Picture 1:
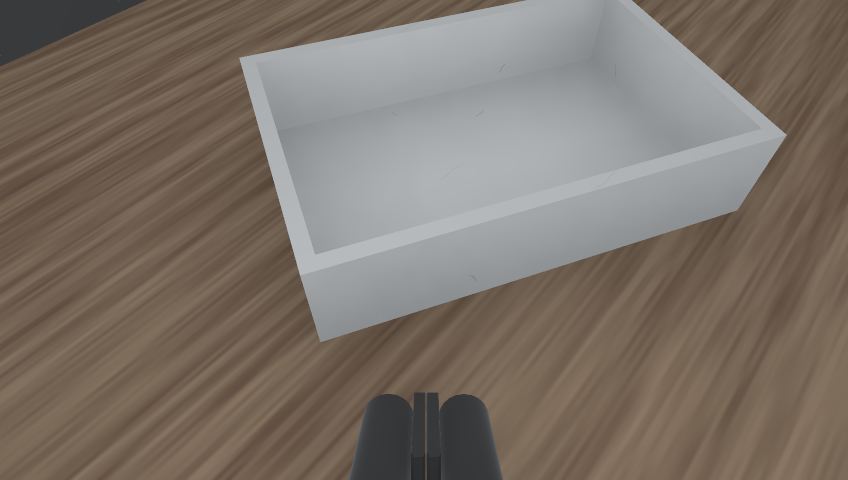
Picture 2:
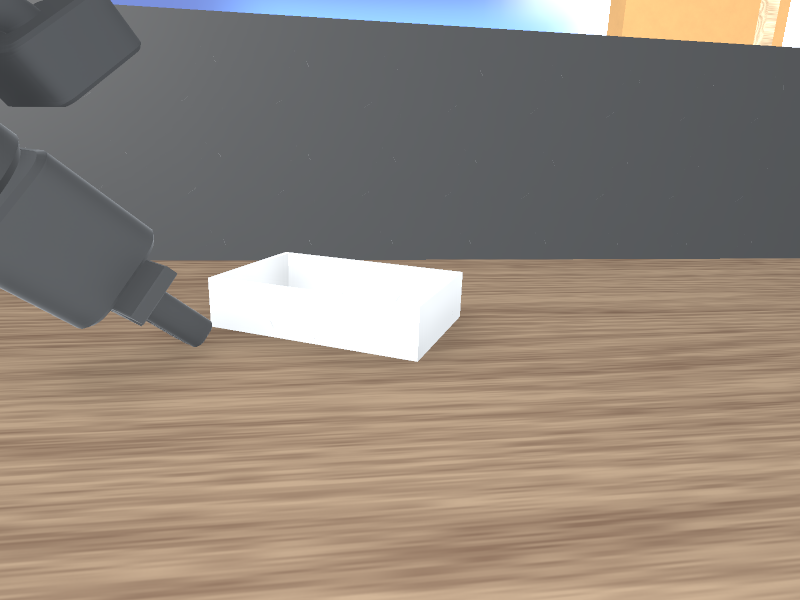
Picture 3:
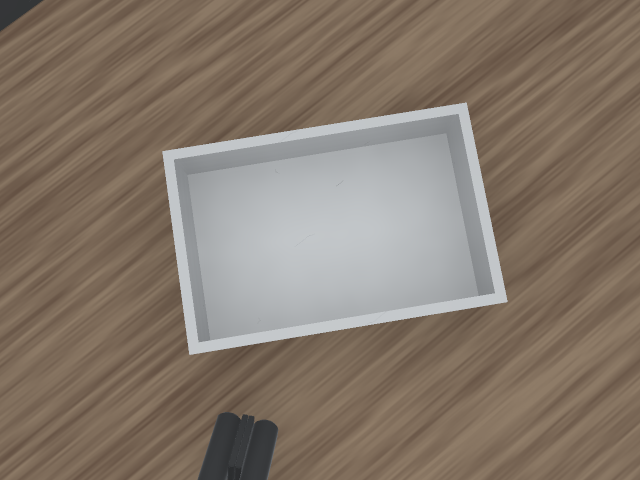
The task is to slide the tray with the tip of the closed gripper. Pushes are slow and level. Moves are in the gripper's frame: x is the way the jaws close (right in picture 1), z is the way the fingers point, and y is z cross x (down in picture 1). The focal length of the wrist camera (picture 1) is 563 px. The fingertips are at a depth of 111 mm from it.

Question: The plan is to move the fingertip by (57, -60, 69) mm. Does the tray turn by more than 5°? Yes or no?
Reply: Yes

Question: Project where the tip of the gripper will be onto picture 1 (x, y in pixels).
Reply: (619, 123)

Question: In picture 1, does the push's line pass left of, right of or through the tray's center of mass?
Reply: Right of it

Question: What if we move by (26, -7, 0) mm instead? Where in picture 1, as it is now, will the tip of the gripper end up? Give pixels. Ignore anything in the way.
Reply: (561, 392)

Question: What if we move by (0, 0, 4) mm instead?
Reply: (426, 416)

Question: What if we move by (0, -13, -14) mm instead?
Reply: (426, 394)

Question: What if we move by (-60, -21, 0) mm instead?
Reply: (114, 324)
